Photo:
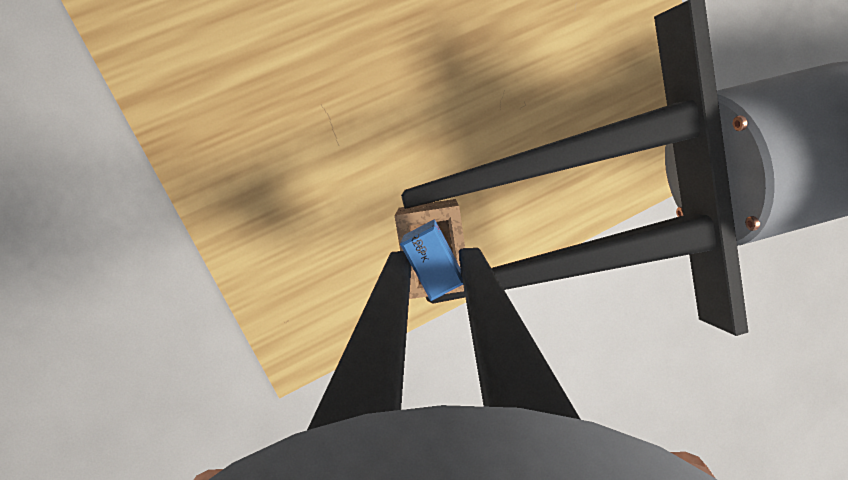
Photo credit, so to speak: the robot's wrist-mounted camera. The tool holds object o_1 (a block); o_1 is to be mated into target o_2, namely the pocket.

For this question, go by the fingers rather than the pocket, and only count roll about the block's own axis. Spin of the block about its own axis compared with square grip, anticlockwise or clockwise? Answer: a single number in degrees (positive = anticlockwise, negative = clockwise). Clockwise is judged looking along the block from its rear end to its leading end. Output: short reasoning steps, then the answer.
Across its leading end, its midline runs from [419, 258] to [445, 245]
Square in the fingers, that would run from [418, 252] to [447, 251]
So it's rolled about 25° anticlockwise
So: 25
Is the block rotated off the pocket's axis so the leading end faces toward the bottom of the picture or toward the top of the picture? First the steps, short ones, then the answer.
Leading end at [432, 251]
20 mm back along its center line: [432, 263]
If it were straight, that would be at [433, 266]
The difference has a component of 3.0 px toward the top of the picture
At about 3.74 px/mm, that's 3.0 / 3.74 = 0.8 mm
Its rear end leans asin(0.8 / 20) = 2° that way, so its leading end points toward the bottom of the picture
So: Down
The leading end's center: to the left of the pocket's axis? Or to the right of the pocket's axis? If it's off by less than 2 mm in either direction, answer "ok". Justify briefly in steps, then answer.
Leading end at [432, 251], pocket at [433, 253]
Gap along the axis ≈ 9.0 mm
Pushed straight in, it lands at [432, 246]
Its miss has a component of 0.7 px to the left
Scale that way ≈ 3.16 px/mm
Offset = 0.7 / 3.16 = 0.2 mm
So: ok
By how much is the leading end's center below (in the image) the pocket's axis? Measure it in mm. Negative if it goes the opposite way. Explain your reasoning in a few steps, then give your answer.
Leading end at [432, 251], pocket at [433, 253]
Gap along the axis ≈ 9.0 mm
Pushed straight in, it lands at [432, 246]
Its miss has a component of 6.8 px toward the top of the picture
Scale that way ≈ 3.11 px/mm
Offset = 6.8 / 3.11 = 2.2 mm
So: -2.2
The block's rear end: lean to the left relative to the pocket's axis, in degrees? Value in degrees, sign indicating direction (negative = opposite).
0
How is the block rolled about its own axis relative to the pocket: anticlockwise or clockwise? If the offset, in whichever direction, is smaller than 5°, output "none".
Anticlockwise
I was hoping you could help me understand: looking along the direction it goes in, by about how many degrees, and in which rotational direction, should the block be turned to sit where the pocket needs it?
19° clockwise
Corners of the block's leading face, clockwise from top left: [407, 235], [433, 222], [457, 268], [432, 281]
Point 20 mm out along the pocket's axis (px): [433, 267]
